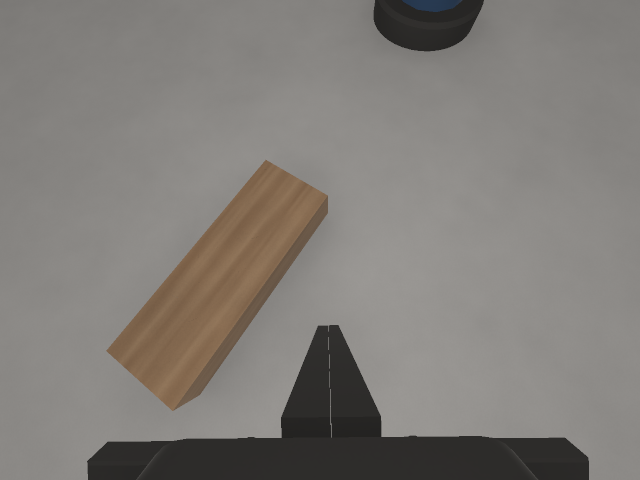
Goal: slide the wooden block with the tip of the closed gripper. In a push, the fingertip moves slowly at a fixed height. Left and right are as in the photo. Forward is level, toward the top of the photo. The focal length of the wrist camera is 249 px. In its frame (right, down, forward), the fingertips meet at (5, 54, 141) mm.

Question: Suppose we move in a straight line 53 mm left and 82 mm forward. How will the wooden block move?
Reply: It slides, and turns counterclockwise by about 40° (seen from above).

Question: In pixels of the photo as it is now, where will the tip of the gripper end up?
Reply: (247, 204)

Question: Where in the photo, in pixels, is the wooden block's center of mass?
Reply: (234, 271)

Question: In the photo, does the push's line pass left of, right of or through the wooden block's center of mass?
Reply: Right of it
